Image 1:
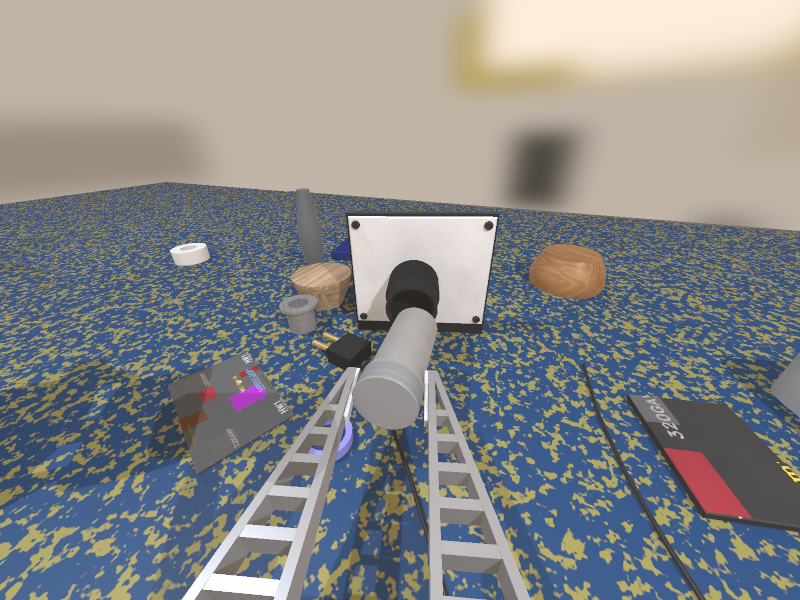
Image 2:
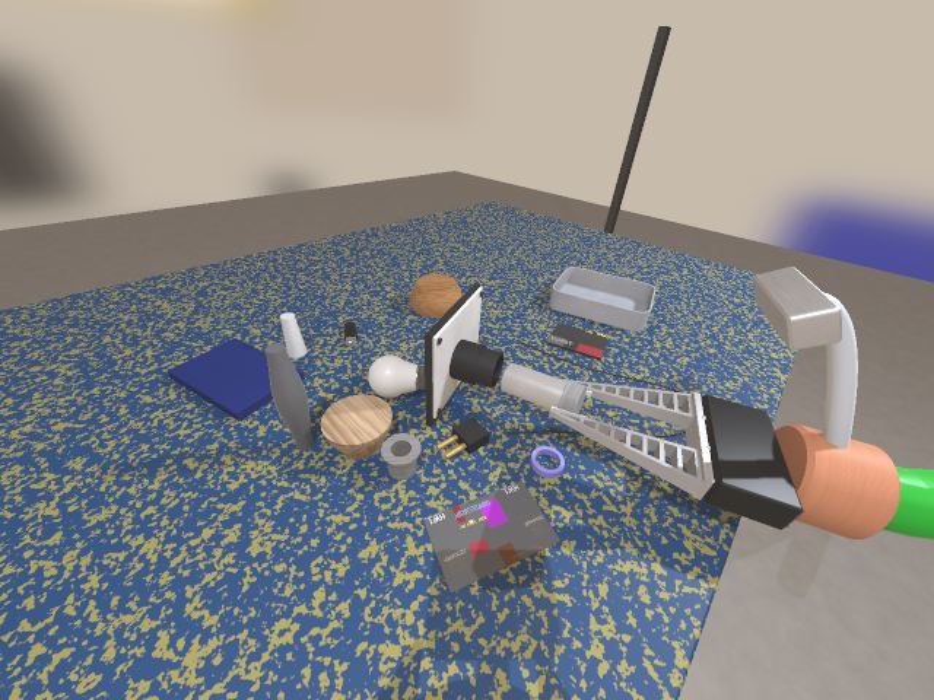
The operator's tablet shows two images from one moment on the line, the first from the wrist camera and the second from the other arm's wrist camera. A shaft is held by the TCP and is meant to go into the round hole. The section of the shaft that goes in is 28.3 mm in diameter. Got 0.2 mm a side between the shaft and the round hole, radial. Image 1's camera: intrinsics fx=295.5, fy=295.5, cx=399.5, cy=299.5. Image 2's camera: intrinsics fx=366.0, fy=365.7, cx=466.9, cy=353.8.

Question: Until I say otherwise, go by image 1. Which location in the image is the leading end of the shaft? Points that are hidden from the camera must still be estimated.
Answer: [416, 325]
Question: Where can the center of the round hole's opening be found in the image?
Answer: [411, 309]
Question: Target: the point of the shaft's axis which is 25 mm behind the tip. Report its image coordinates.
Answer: [407, 346]
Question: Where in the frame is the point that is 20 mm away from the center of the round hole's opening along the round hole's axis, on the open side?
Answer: [410, 327]
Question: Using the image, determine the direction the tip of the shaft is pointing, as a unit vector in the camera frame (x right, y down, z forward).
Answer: [0.25, -0.43, 0.87]
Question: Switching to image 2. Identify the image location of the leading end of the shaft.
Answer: [506, 376]
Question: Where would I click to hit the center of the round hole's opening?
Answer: [497, 370]
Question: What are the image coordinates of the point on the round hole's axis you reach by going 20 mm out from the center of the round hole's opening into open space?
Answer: [518, 376]
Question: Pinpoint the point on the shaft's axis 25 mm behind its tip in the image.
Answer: [530, 385]
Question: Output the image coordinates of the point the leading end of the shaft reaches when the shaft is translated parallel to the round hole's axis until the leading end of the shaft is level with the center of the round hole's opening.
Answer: [498, 373]
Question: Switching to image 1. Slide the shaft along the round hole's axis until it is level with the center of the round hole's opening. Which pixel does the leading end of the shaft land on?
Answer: [416, 318]
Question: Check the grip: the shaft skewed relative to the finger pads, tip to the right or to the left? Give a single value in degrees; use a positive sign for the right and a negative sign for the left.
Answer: 10
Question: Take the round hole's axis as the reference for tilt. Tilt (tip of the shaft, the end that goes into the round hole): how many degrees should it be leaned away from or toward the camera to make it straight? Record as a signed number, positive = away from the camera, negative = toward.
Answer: -3°
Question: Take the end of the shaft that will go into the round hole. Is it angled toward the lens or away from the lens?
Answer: Away from the lens
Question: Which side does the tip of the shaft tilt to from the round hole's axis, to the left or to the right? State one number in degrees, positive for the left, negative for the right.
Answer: -10
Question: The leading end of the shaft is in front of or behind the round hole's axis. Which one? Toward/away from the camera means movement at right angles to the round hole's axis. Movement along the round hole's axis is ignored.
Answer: behind
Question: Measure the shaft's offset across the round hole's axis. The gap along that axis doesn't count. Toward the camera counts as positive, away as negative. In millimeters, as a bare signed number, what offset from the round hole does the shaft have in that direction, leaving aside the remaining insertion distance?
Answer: -6.6
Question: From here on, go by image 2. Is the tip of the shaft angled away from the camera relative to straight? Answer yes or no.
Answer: yes
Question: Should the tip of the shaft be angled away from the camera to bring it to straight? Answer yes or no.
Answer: no
